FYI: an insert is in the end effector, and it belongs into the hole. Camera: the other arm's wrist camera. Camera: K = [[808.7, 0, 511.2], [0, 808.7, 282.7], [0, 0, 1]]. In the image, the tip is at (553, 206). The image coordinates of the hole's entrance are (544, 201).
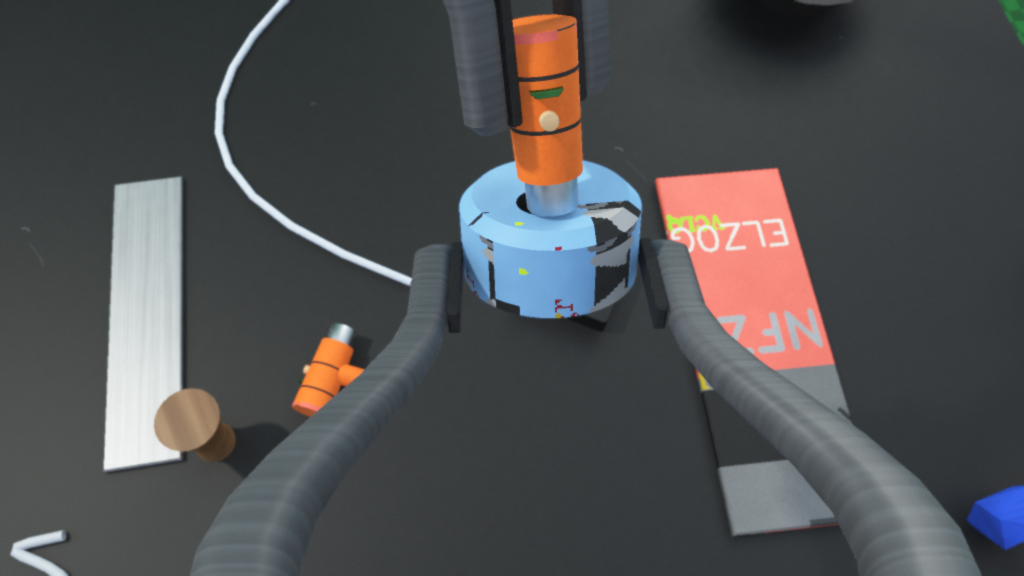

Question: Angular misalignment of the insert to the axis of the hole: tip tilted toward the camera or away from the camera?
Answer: Toward
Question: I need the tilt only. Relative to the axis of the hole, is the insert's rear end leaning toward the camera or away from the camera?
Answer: Away
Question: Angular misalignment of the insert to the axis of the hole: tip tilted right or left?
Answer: Right
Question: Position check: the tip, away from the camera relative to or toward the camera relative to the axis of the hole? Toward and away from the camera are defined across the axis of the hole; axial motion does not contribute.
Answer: Toward
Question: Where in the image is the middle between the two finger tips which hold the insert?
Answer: (542, 110)
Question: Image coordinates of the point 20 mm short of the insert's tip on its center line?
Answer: (542, 91)
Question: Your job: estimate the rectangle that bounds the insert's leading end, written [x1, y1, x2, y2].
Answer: [528, 195, 577, 216]
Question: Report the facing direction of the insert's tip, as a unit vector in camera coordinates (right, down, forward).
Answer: [0.11, 0.87, 0.49]
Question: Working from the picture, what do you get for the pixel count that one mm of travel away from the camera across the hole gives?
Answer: 2.8
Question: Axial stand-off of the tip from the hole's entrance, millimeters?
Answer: 1 mm
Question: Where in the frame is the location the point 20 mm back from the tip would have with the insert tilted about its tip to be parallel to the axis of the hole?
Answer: (553, 93)
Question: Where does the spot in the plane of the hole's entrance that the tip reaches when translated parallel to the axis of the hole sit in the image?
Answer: (553, 209)
